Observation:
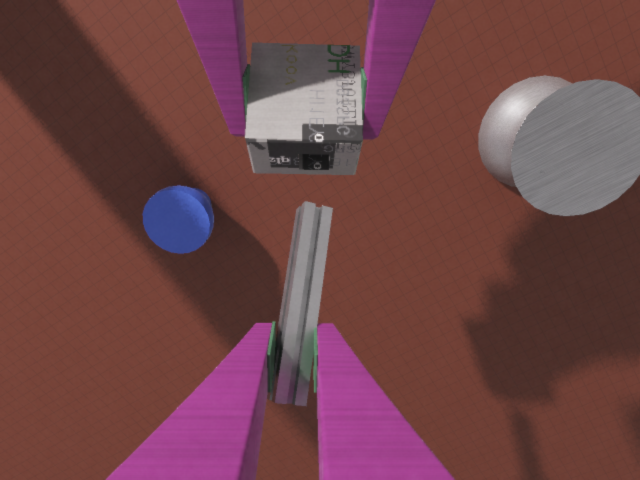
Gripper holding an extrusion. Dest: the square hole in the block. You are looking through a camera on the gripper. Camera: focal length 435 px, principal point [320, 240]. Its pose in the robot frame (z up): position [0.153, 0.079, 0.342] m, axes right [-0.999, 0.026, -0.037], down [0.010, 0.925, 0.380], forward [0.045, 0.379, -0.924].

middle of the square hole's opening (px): [314, 162]
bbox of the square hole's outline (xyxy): [298, 154, 330, 170]
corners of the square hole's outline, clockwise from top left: [298, 154], [330, 154], [328, 170], [298, 169]
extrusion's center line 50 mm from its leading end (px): [292, 355]
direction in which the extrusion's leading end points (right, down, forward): [0.13, -0.96, 0.26]
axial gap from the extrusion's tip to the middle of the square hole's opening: 12 mm
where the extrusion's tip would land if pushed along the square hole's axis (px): [314, 179]

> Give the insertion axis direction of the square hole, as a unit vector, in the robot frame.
[0.00, -0.75, -0.67]

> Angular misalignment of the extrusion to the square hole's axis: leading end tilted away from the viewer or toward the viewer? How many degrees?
toward, 4.2 deg

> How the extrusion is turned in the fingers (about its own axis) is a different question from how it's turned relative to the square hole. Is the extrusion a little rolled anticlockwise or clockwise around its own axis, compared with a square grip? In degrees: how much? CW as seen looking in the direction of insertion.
clockwise, 19.0 deg

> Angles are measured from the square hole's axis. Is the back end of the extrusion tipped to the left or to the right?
left

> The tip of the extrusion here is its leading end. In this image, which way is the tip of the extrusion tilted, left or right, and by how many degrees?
Right, 7.3 degrees

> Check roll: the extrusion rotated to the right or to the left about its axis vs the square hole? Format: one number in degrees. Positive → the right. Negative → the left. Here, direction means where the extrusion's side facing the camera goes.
19.3

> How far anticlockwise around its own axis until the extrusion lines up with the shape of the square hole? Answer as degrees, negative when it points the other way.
19.3

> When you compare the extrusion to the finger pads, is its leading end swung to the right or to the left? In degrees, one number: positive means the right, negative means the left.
7.3

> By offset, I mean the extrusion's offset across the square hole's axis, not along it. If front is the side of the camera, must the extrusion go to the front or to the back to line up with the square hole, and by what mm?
To the front, 12 mm.

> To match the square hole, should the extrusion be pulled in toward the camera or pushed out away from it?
Pulled in

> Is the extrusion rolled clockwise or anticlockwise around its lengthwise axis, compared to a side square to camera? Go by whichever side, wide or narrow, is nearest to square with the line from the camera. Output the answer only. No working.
clockwise

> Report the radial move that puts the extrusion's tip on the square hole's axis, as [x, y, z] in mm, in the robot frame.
[-0.5, -7.9, 8.8]
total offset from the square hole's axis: 12 mm
